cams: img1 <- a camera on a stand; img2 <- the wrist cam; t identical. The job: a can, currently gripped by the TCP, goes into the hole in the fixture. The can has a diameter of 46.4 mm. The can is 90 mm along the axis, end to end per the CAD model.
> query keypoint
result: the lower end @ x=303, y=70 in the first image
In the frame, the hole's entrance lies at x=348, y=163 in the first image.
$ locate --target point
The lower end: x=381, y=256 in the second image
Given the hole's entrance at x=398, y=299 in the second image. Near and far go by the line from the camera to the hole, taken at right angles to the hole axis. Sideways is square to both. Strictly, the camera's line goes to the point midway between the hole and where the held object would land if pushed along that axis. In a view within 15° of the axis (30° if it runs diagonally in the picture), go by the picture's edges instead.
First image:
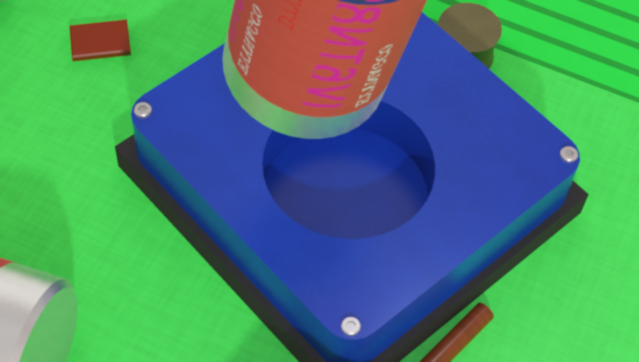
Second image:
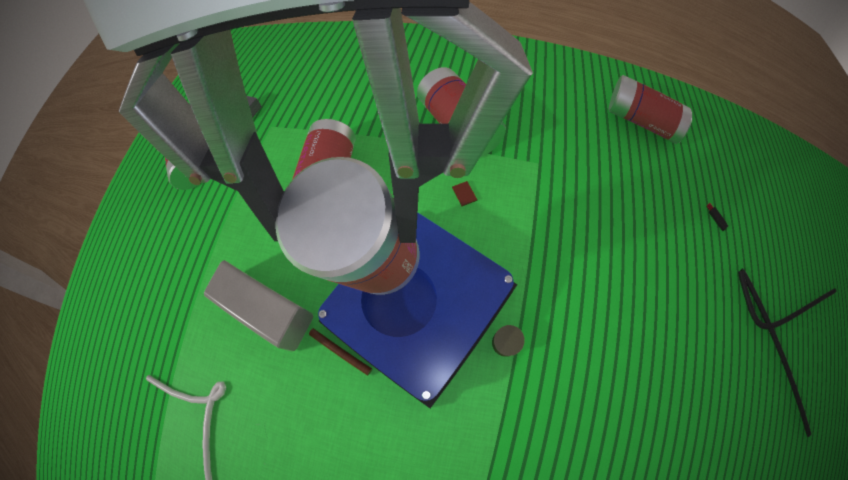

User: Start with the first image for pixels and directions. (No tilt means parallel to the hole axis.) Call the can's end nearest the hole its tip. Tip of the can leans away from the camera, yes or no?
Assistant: Yes
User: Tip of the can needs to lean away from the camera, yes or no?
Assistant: No
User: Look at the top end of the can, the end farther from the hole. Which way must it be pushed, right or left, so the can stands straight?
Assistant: Left
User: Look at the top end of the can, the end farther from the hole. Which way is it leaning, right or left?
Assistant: Right
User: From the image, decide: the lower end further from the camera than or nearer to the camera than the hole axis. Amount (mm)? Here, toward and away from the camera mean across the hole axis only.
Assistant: nearer, 2 mm
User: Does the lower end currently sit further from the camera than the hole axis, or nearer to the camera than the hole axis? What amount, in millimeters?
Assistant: nearer, 2 mm
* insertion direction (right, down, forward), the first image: [-0.04, 0.54, 0.84]
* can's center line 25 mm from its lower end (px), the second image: x=371, y=248
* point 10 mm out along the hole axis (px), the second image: x=396, y=295
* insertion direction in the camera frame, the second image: [0.04, 0.38, 0.92]
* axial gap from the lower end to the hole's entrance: 49 mm
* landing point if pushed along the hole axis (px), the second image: x=392, y=279
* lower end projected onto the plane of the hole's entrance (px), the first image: x=299, y=166
